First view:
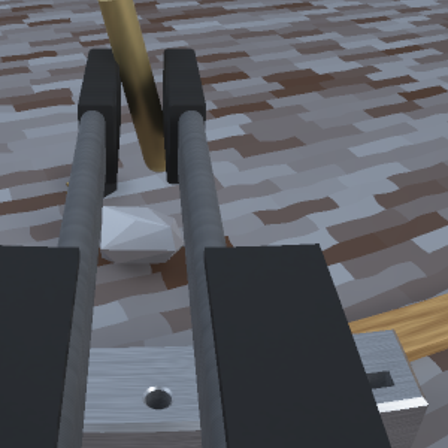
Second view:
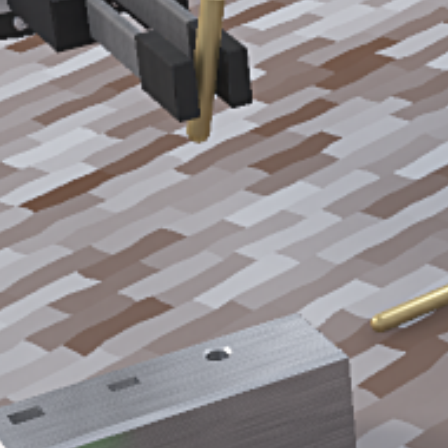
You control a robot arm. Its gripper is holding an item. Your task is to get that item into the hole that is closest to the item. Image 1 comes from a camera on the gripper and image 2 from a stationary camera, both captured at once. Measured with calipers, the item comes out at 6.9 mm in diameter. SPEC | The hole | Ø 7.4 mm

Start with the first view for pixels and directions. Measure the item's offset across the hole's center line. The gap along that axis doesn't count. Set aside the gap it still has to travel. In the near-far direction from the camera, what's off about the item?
It's too far from the camera.

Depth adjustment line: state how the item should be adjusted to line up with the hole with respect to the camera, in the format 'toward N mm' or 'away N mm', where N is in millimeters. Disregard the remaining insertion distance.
toward 5 mm

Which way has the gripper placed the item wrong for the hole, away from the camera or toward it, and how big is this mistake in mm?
Away from the camera, 5 mm.

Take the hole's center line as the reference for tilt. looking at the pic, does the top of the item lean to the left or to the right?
left
